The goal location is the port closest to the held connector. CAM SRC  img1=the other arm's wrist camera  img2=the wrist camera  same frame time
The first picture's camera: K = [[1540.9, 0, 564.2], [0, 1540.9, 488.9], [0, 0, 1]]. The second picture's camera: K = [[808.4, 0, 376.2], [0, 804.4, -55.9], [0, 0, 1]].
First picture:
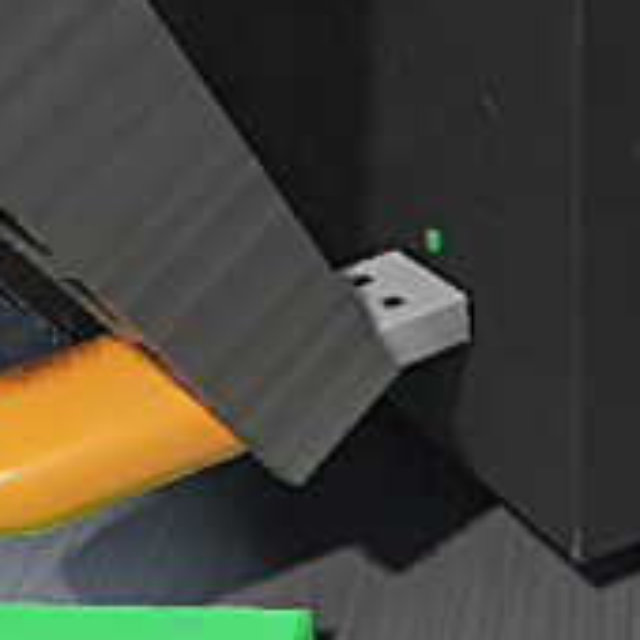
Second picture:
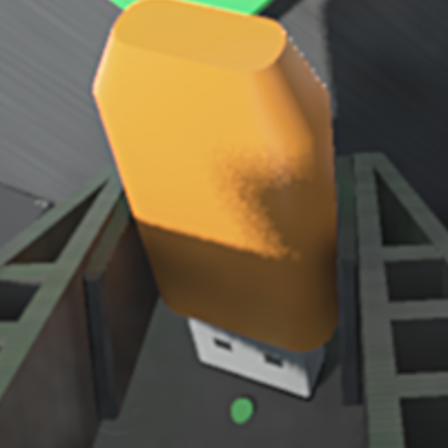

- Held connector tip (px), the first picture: (434, 293)
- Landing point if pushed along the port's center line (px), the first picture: (438, 292)
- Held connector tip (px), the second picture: (262, 357)
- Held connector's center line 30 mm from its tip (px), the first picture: (123, 410)
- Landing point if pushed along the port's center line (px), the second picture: (263, 359)

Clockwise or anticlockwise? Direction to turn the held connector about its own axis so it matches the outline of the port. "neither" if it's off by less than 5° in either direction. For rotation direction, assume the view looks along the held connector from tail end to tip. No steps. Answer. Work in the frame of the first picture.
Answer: neither
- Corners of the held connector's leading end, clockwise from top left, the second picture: (219, 320), (325, 354), (309, 398), (199, 361)
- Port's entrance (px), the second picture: (263, 357)
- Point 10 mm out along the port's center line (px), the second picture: (255, 316)

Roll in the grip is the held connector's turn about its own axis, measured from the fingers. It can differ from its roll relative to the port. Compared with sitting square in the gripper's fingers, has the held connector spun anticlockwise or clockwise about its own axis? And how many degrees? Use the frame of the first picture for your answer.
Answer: Clockwise, 21°
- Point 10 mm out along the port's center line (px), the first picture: (339, 322)
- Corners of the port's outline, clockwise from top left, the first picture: (403, 244), (473, 294), (475, 344), (406, 293)

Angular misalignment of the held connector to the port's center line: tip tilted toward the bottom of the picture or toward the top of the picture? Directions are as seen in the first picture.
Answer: Up
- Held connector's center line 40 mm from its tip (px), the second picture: (212, 97)
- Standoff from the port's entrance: 0.5 mm
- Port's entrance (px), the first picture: (438, 293)

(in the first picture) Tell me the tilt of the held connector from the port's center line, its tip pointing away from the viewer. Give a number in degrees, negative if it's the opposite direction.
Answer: 0
